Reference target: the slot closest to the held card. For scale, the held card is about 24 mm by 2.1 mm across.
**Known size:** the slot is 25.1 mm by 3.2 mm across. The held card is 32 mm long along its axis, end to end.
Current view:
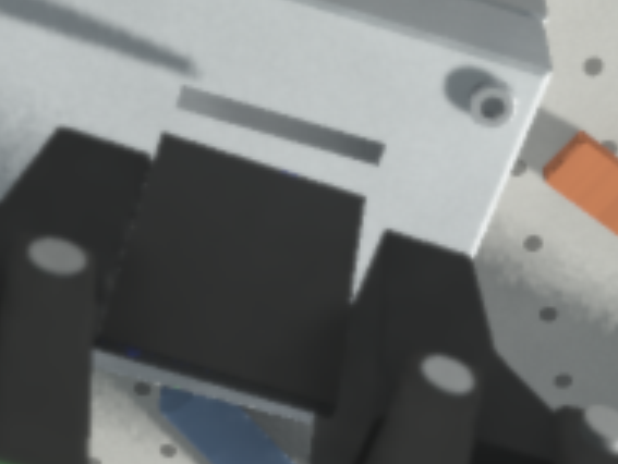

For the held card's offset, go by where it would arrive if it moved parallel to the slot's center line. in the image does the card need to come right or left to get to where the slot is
right

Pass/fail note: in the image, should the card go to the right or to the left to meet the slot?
To the right

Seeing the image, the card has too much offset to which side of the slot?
The left

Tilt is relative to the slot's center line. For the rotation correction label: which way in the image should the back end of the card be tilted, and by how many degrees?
Right, 2°

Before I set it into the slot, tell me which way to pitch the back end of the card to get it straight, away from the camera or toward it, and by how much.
Toward the camera by 11°

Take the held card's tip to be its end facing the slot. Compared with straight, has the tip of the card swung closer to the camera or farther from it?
closer

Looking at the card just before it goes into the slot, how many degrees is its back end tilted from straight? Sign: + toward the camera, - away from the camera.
-11°

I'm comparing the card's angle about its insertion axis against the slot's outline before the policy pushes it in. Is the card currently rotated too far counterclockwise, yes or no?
No.

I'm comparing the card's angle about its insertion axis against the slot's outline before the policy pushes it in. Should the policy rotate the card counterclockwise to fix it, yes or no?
Yes.
